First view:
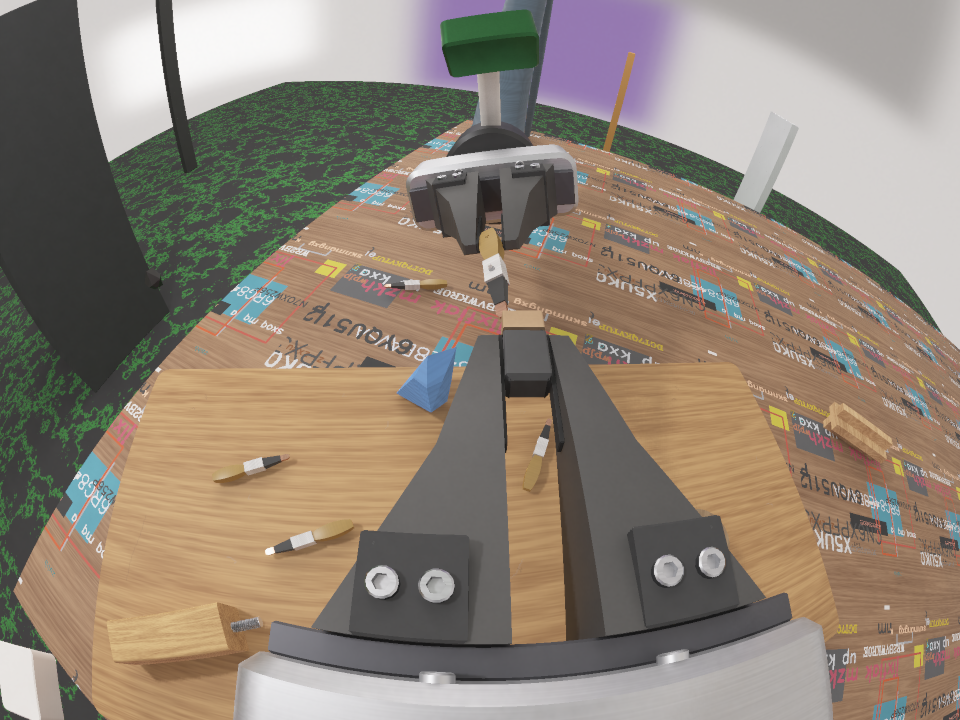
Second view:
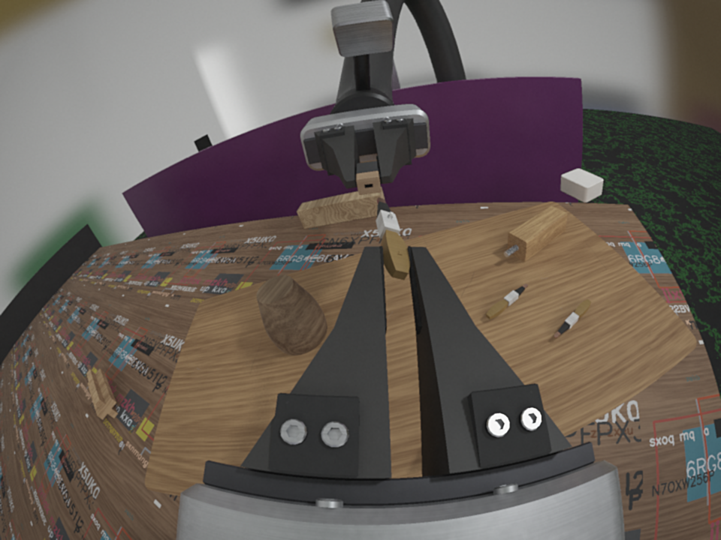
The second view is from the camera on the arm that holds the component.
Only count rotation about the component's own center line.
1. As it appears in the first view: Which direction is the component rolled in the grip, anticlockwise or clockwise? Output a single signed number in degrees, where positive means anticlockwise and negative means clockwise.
20
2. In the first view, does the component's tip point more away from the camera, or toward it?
Toward
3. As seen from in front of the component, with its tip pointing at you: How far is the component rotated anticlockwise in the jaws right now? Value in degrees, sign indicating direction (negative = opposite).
20
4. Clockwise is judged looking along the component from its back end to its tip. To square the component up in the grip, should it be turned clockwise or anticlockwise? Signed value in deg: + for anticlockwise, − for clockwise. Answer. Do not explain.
20
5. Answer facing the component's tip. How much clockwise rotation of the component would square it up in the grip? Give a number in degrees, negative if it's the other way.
20
